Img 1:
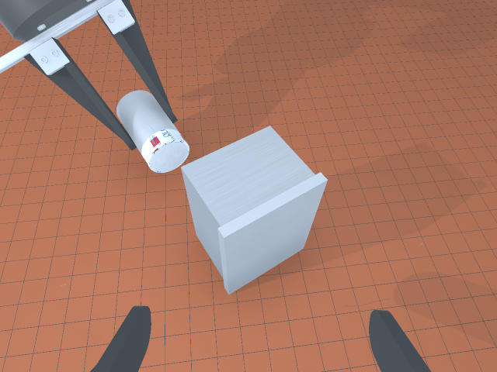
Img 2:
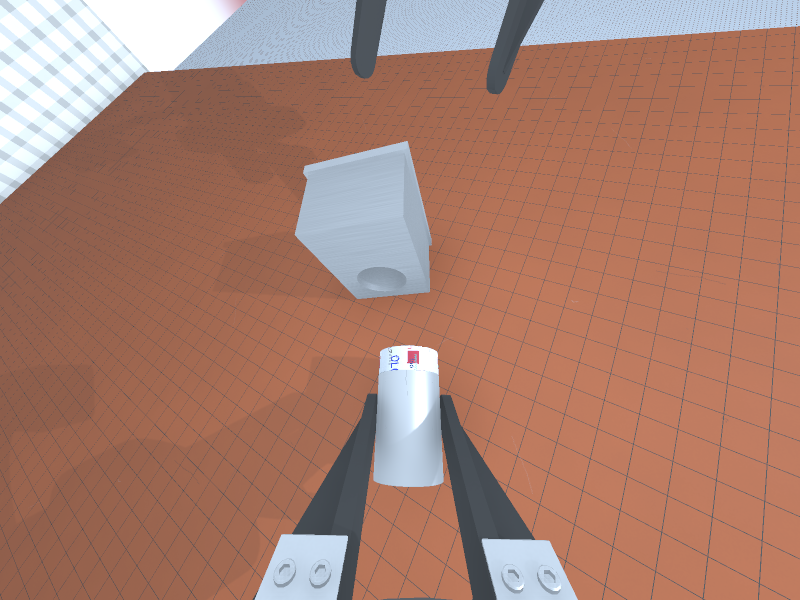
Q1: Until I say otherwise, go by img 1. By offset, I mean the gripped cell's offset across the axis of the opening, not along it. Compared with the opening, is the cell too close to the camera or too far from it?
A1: Too close
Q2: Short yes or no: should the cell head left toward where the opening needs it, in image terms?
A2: No
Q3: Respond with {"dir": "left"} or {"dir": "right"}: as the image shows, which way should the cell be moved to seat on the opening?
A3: {"dir": "right"}
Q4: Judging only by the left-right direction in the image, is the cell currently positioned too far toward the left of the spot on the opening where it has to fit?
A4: Yes
